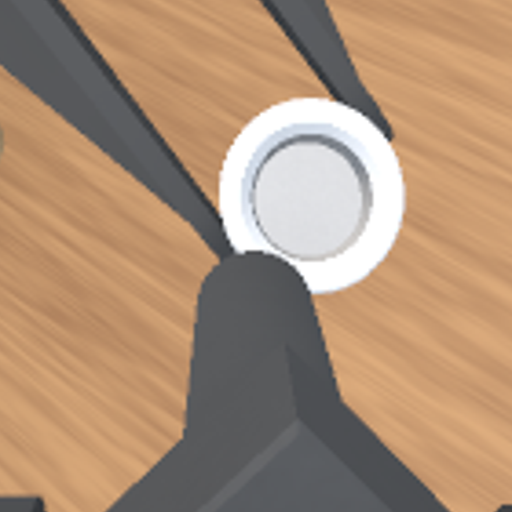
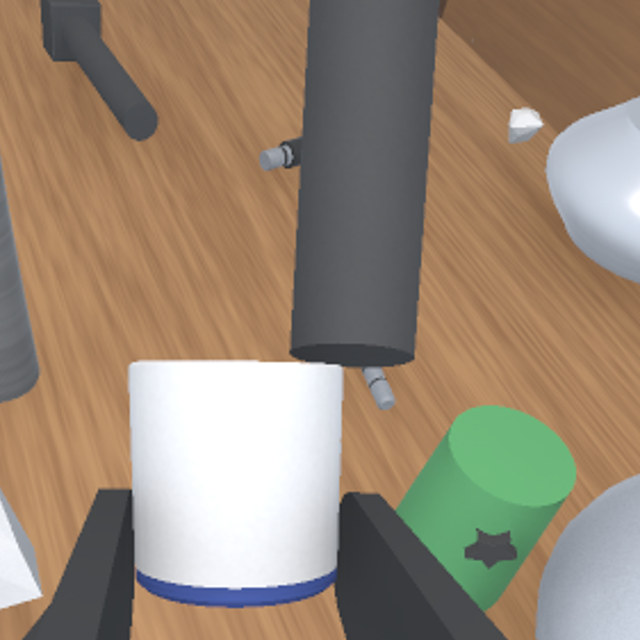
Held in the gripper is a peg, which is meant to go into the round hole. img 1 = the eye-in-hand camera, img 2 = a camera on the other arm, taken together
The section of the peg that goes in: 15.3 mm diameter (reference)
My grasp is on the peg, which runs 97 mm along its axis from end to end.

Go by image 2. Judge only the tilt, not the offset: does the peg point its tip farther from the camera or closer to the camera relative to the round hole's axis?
Closer
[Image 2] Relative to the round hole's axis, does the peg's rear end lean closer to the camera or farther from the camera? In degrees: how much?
Farther, 8 degrees
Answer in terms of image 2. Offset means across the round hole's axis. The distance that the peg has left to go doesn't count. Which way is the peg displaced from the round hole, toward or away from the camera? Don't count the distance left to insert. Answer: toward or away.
away
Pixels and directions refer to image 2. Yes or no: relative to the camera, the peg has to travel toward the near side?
Yes
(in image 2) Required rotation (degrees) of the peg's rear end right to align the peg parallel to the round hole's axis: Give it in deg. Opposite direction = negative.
-2
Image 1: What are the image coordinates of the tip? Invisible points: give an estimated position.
x=255, y=310
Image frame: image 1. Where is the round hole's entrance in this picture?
x=312, y=198
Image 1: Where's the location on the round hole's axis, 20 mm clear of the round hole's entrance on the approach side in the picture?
x=317, y=197
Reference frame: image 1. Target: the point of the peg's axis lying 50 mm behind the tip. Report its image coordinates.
x=266, y=433
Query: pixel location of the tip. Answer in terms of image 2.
x=351, y=356
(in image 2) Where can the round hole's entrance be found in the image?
x=236, y=364
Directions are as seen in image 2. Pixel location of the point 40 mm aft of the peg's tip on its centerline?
x=373, y=14
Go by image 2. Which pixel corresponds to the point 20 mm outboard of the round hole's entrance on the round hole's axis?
x=236, y=170
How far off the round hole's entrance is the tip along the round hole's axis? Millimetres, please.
1.3 mm
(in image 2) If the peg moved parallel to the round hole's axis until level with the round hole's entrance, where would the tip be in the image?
x=351, y=367
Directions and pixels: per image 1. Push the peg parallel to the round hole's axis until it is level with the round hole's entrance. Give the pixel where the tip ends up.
x=255, y=309
